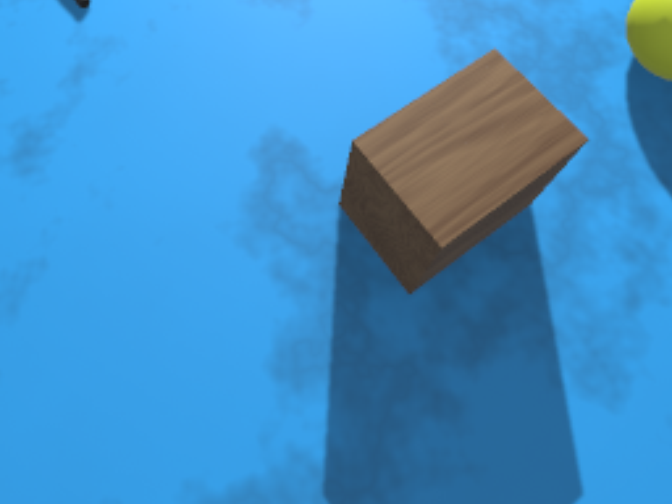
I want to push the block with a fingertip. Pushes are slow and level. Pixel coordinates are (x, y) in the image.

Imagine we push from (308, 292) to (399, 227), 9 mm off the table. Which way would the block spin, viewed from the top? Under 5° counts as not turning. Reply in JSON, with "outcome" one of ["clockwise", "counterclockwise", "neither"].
{"outcome": "neither"}
